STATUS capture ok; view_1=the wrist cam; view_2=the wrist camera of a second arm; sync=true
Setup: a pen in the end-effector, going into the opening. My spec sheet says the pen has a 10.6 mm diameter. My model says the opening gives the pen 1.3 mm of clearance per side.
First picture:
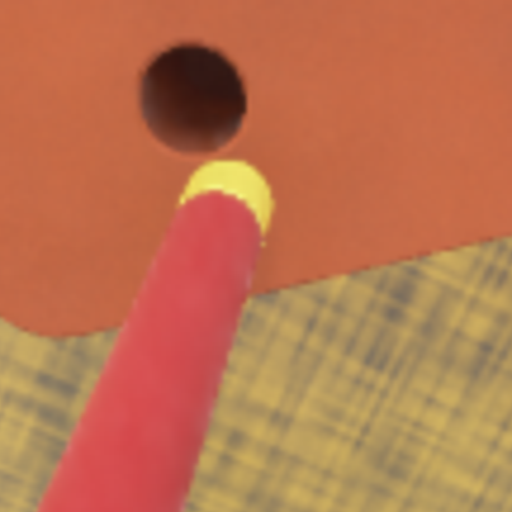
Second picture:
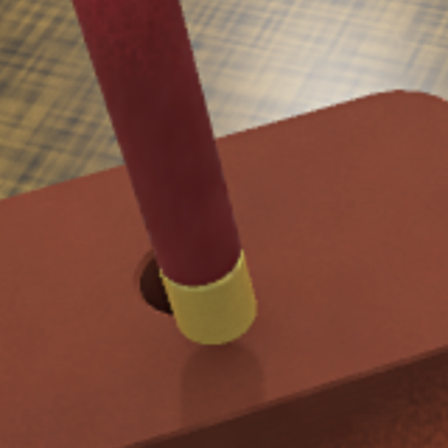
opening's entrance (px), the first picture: [192, 101]
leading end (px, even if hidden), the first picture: [229, 200]
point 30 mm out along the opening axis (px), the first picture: [161, 150]
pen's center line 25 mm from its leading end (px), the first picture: [204, 267]
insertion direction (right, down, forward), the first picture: [0.00, -0.43, 0.90]
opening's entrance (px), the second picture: [186, 275]
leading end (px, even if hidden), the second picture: [217, 315]
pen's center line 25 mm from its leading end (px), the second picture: [182, 192]
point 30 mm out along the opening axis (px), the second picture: [147, 114]
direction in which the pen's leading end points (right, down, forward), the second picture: [0.08, 0.57, 0.82]
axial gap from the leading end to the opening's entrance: 4 mm
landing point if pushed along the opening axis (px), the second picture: [221, 334]
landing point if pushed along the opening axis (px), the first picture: [232, 193]
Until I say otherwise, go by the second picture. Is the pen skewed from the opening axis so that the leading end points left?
no
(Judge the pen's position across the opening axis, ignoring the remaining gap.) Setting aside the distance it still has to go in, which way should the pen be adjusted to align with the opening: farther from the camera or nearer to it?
Farther
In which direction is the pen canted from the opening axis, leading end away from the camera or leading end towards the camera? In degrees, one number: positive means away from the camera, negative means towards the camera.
4
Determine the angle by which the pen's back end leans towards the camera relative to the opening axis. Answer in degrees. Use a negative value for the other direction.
4
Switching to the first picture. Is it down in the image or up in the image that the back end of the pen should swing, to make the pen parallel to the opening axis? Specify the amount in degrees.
4° up
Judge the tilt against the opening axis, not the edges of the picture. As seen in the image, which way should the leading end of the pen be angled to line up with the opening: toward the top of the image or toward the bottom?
bottom
